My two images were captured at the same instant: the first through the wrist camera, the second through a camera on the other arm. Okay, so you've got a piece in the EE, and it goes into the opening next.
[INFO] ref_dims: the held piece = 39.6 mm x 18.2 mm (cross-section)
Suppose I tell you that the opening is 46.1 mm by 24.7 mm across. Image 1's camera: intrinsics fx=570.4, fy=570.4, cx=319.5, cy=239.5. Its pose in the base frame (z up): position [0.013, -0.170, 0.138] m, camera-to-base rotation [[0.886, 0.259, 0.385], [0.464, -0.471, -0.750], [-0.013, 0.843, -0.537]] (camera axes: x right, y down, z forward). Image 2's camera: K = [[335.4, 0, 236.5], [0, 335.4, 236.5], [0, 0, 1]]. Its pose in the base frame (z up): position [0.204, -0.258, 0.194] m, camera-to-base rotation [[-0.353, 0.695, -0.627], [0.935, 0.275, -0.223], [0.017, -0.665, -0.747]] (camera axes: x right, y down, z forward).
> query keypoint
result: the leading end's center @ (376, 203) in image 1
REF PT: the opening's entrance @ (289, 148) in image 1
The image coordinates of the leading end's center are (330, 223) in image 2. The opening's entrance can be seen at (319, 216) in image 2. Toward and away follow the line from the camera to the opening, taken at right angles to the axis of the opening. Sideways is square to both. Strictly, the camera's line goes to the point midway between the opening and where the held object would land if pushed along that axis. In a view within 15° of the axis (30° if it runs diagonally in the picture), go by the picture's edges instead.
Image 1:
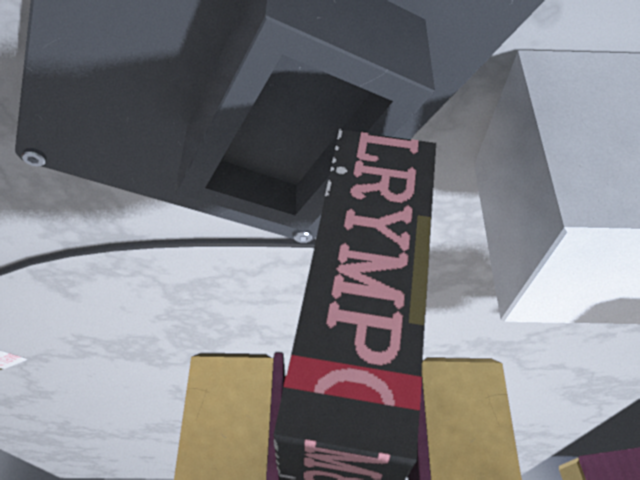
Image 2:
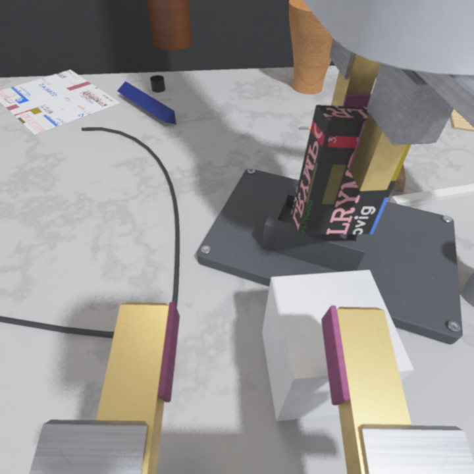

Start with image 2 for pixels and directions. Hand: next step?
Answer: Swing the piece's rear end 10° closer to the camera, pivoting on its leading end. Roll it 26° clockwise, as seen from its rear end. Shift the piece 7 mm left and 18 mm farther from the camera. Then guide it straight in.
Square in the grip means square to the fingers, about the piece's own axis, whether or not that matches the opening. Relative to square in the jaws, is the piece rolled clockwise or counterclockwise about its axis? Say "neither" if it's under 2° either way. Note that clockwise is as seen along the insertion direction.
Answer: neither
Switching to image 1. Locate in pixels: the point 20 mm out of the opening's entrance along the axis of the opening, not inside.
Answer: (285, 222)
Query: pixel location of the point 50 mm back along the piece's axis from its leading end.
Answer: (343, 433)
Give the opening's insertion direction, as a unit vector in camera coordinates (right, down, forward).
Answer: [0.01, -0.84, 0.54]
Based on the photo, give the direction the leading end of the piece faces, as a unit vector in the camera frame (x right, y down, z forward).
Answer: [0.17, -0.78, 0.60]
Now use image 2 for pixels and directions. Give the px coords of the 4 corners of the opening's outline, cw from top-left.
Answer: (288, 194), (361, 213), (355, 241), (277, 220)
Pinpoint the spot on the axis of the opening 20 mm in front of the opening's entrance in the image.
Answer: (326, 191)
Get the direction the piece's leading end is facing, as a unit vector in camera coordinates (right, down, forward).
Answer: [-0.08, 0.77, 0.63]
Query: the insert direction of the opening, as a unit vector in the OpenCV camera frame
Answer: [-0.02, 0.66, 0.75]
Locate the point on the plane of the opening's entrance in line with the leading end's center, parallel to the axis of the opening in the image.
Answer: (325, 240)
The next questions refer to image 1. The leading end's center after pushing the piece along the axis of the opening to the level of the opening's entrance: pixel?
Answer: (374, 156)
